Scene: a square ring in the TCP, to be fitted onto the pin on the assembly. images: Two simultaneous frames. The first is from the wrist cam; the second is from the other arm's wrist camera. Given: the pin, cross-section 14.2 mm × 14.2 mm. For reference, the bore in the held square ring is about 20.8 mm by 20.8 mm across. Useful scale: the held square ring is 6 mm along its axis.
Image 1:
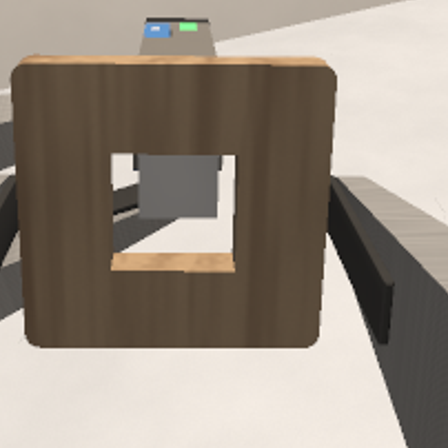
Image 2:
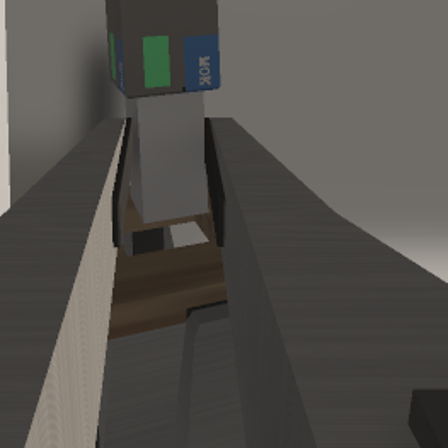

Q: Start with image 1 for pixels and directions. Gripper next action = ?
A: It's lined up and straight, so guide it straight on.
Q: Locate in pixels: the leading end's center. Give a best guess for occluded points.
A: (173, 198)
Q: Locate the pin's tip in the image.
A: (178, 181)
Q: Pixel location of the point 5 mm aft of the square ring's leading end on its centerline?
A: (173, 212)
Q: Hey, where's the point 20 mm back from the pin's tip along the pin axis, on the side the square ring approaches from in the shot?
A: (178, 237)
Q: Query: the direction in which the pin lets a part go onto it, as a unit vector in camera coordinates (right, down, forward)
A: [-0.01, -0.25, 0.97]
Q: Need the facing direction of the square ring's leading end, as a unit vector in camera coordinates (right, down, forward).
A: [-0.01, -0.25, 0.97]
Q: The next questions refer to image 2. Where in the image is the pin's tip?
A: (167, 204)
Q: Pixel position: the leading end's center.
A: (164, 224)
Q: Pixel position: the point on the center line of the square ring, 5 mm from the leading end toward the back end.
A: (165, 245)
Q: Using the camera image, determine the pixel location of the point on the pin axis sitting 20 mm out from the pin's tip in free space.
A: (172, 287)
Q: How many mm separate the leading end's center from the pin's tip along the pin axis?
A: 4 mm
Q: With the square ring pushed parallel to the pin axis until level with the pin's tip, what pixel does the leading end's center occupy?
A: (163, 206)
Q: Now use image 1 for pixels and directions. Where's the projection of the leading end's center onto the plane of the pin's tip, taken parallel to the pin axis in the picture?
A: (173, 188)
